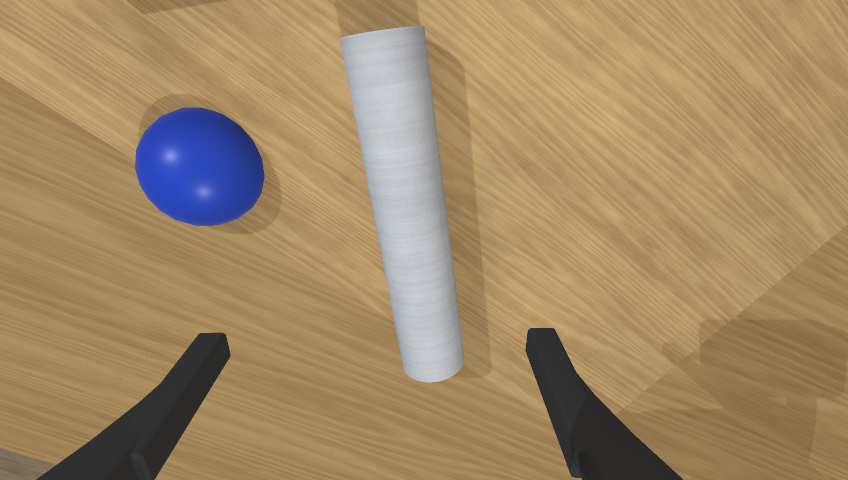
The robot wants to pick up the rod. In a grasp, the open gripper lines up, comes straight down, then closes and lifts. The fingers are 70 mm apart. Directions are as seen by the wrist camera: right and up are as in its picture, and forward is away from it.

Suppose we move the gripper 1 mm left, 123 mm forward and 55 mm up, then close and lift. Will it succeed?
Yes.

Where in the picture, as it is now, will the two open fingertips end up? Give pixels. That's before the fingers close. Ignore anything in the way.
[334, 181] and [469, 180]
